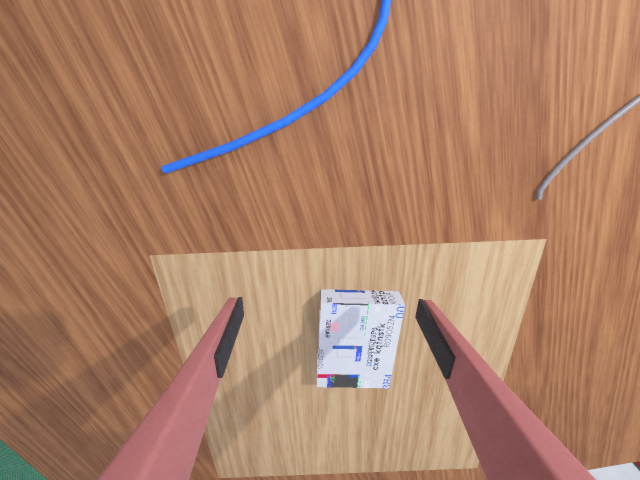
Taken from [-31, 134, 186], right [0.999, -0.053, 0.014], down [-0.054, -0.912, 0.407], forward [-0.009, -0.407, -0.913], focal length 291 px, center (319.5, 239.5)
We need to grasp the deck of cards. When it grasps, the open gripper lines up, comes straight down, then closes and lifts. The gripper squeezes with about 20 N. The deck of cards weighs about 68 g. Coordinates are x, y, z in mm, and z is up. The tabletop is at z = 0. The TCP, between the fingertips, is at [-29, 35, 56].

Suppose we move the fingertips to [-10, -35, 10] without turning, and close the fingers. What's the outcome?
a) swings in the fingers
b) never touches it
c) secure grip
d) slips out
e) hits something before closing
c

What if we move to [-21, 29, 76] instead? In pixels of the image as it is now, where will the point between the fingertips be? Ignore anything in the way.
[348, 341]
